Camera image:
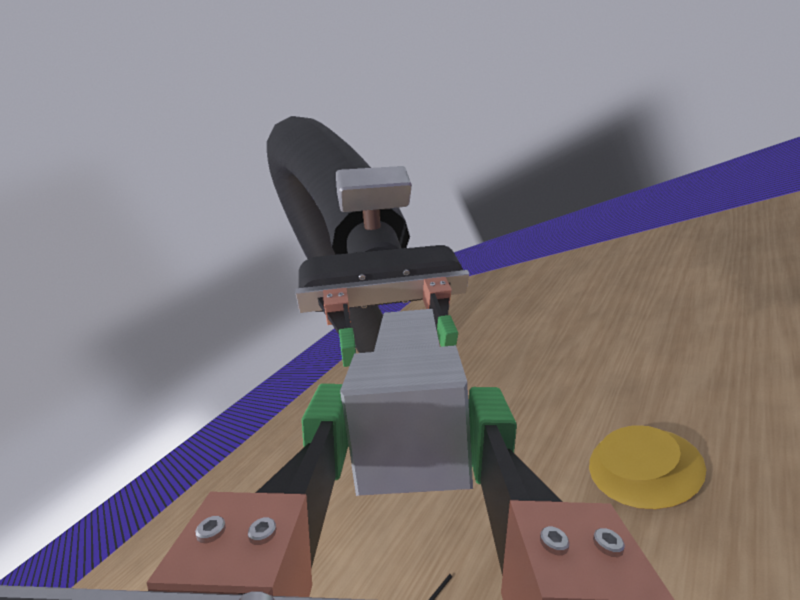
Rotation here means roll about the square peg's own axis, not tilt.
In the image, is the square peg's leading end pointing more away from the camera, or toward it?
away

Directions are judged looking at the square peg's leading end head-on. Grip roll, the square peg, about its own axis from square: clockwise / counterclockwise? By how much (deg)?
6 deg clockwise
